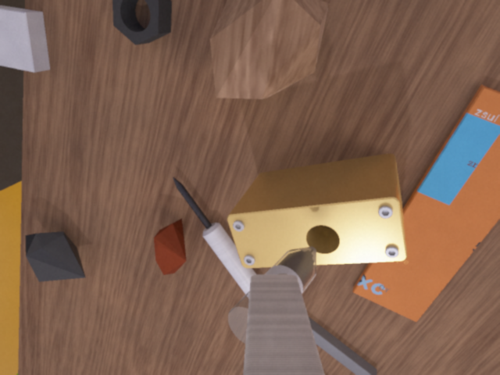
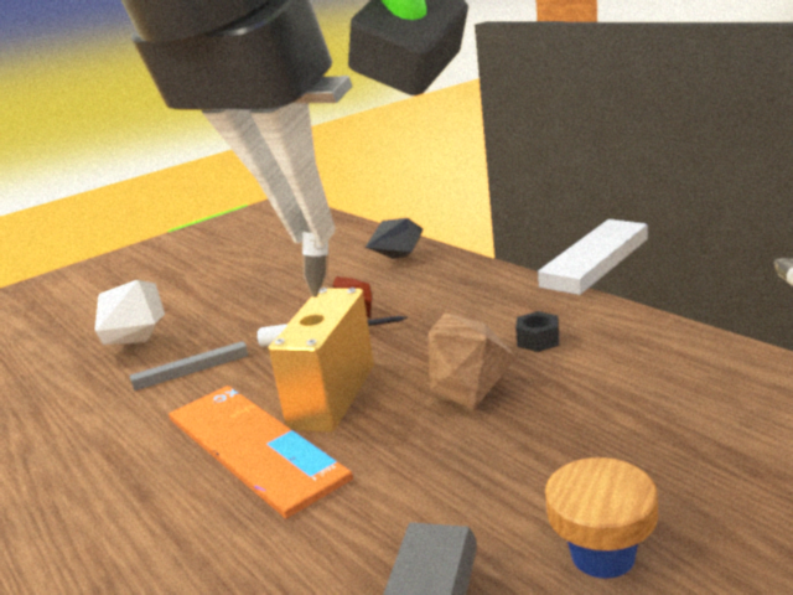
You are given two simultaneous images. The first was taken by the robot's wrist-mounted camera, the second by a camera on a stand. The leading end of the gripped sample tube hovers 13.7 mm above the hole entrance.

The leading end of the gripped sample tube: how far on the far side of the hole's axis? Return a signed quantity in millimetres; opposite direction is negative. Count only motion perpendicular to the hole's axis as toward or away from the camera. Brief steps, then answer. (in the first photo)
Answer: The first photo: leading end at [312, 250], hole at [322, 239]
The second photo: leading end at [314, 296], hole at [312, 320]
Let g be the gap along the axis, d the offset away from the first photo's camera, and s the offset to the right in the first photo
s ≈ -3.0 mm
In the first photo it looks 5.2 mm out along the axis: 0.54 g + 0.84 d + 0.01 s = 5.2
In the second photo it looks 12.4 mm out along the axis: 0.91 g + 0.33 d - 0.26 s = 12.4
Solving: g = 13.7 mm, d = -2.6 mm
=> -2.6
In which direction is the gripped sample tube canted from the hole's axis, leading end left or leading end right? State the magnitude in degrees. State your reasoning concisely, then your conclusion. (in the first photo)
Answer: Leading end at [312, 250]
10 mm back along its center line: [301, 262]
If it were straight, that would be at [307, 265]
The difference has a component of 6.6 px left
At about 2.72 px/mm, that's 6.6 / 2.72 = 2.4 mm
Its tail end leans asin(2.4 / 10) = 14° that way, so its leading end points right
=> right, 14 degrees
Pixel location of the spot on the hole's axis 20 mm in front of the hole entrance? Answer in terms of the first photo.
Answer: [315, 267]
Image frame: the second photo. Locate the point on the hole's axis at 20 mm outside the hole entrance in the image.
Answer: [305, 287]
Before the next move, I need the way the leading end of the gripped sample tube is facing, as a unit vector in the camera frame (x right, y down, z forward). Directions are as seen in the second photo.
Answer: [-0.03, 0.97, 0.25]
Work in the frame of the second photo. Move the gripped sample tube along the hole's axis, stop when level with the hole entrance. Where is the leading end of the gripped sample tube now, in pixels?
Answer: [319, 318]
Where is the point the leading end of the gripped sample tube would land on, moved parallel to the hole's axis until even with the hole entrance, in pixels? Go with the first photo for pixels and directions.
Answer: [317, 232]
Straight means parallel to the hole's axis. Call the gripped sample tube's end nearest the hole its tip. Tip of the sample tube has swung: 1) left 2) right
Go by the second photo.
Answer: 1
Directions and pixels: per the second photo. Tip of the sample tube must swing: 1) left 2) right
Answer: 2
